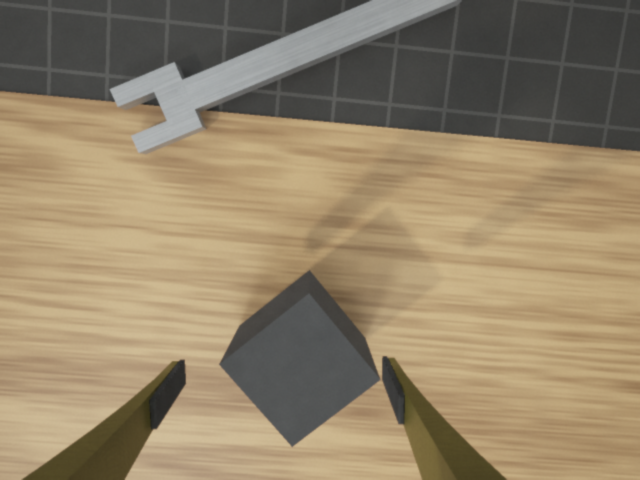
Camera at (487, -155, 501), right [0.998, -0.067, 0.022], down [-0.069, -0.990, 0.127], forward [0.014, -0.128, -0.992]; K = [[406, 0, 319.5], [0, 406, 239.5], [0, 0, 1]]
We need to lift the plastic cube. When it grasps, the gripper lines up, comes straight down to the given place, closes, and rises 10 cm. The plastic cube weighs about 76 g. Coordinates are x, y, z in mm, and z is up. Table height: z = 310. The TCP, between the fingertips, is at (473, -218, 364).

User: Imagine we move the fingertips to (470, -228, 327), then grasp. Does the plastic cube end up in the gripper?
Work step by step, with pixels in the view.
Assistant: Open fingertips: (206, 354) and (360, 352)
Their height above the table: 17 mm
Way in: a finger hits the plastic cube at (372, 370).
Answer: No.

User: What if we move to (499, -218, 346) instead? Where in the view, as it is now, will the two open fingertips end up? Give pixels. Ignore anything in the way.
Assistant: (264, 345) and (437, 342)

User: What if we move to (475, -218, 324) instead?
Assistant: (217, 330) and (369, 328)

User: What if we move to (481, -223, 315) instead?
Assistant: (235, 334) and (381, 331)

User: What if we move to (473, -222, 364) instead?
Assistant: (187, 382) and (382, 379)

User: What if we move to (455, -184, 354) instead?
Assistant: (133, 275) and (323, 273)
